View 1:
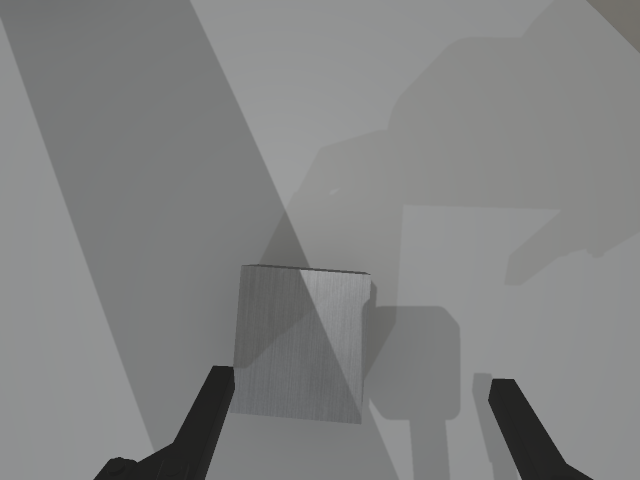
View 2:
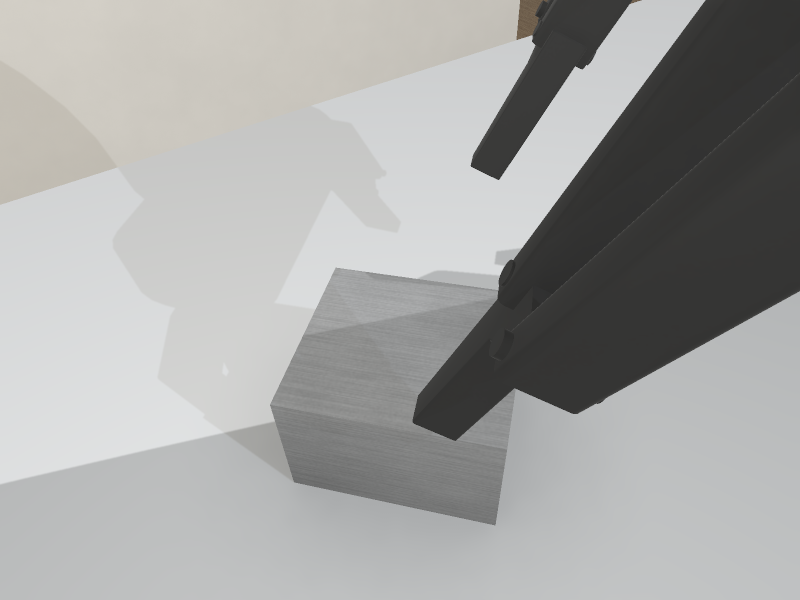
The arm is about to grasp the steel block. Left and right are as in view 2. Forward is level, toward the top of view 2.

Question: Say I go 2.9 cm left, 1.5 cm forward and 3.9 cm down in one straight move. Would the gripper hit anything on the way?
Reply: Yes
